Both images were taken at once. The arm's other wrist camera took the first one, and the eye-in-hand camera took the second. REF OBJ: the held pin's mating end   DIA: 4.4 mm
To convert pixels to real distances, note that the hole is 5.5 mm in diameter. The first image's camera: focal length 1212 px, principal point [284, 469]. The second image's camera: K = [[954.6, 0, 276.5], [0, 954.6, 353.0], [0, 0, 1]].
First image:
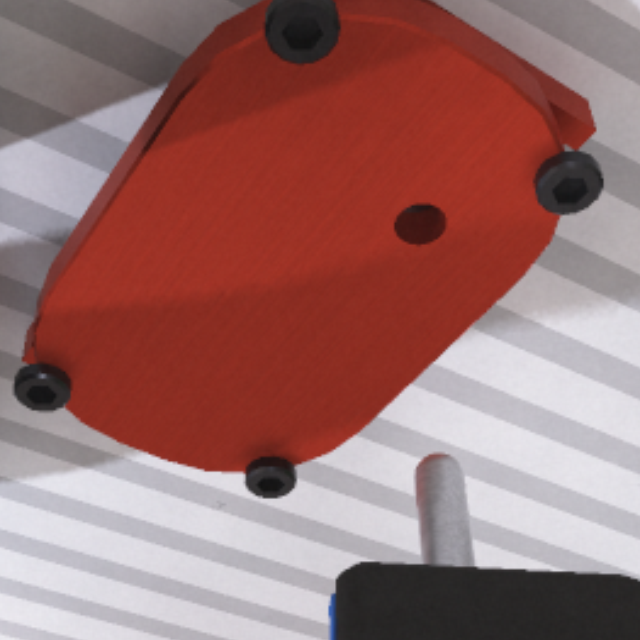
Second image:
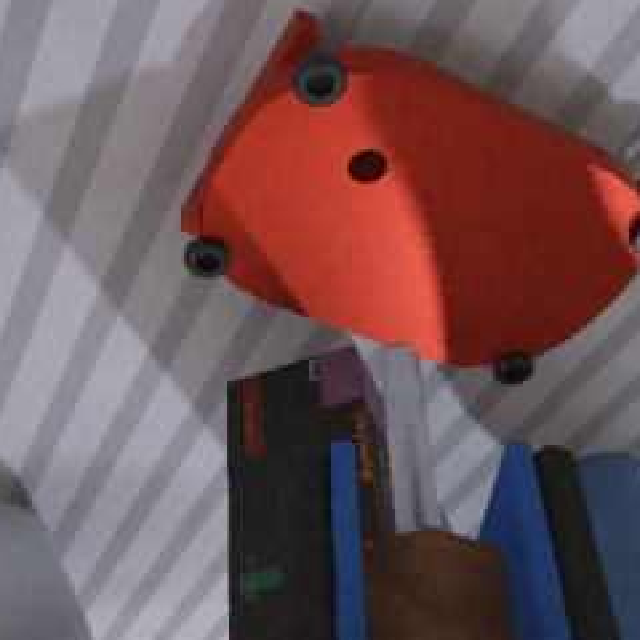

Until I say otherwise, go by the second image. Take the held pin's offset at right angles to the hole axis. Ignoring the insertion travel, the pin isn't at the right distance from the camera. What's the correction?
Bring it closer to the camera.

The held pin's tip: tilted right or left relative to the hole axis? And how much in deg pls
right, 3°

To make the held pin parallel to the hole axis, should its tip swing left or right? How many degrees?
left, 3°
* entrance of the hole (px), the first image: [420, 224]
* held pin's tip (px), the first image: [437, 459]
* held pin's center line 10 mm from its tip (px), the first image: [447, 549]
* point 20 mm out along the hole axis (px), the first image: [438, 362]
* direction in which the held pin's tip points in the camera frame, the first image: [0.00, -0.75, 0.66]
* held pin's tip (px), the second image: [398, 346]
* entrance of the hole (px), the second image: [367, 166]
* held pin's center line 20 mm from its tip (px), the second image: [415, 497]
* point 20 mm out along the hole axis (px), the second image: [385, 267]
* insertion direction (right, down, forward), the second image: [-0.04, -0.74, 0.67]
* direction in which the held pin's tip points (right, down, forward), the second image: [0.00, -0.75, 0.66]
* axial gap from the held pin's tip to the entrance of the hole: 31.9 mm
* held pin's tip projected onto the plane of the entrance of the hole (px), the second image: [367, 174]
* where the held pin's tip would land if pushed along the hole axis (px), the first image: [409, 224]

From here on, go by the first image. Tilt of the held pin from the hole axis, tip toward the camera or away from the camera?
away

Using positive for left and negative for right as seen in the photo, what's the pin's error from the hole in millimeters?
+1.2 mm
